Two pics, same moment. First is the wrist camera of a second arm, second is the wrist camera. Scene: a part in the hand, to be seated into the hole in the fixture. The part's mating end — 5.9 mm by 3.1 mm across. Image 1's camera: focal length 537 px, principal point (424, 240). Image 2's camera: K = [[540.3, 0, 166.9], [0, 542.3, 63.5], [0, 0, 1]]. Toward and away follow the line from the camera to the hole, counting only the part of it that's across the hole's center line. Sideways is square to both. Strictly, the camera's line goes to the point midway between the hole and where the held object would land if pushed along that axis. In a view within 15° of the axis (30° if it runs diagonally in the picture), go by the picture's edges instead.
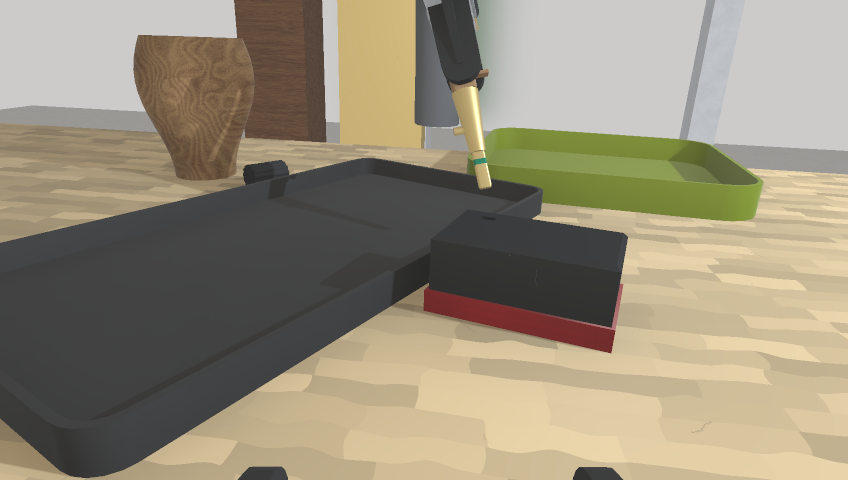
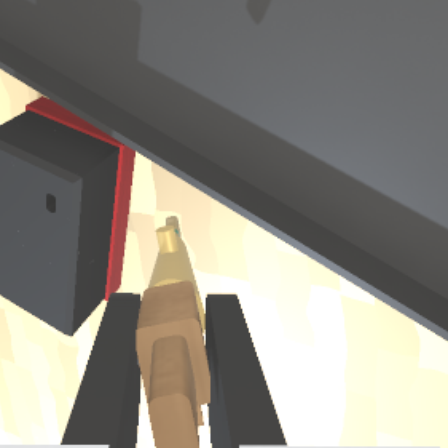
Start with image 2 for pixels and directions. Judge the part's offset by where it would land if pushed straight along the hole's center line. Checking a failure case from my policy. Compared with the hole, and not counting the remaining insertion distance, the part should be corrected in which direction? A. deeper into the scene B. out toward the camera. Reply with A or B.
A

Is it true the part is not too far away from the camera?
Yes

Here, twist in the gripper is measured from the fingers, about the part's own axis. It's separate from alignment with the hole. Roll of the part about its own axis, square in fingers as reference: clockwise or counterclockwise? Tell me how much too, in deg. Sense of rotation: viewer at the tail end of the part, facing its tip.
11.1 degrees counterclockwise

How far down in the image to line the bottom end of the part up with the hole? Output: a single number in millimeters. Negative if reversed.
-27

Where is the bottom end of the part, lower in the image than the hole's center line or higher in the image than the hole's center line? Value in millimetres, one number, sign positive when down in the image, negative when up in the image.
27

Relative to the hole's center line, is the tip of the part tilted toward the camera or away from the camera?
Away

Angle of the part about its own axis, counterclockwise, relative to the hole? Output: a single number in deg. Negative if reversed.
24.0

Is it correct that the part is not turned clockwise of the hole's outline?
Yes
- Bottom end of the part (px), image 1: (485, 188)
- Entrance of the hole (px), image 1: (487, 218)
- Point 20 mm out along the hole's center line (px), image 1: (491, 165)
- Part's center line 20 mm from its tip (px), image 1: (476, 146)
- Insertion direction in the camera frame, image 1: [-0.03, 0.94, 0.35]
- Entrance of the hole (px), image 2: (51, 203)
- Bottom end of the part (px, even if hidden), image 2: (173, 226)
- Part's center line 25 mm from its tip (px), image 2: (173, 265)
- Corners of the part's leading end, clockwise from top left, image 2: (166, 218), (176, 216), (180, 235), (170, 237)
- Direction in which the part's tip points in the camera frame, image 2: [0.01, -0.01, 1.00]
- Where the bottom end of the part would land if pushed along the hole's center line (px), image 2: (175, 224)
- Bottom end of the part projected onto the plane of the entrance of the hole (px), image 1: (485, 190)

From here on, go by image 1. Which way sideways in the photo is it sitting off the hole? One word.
left

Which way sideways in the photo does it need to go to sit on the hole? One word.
right
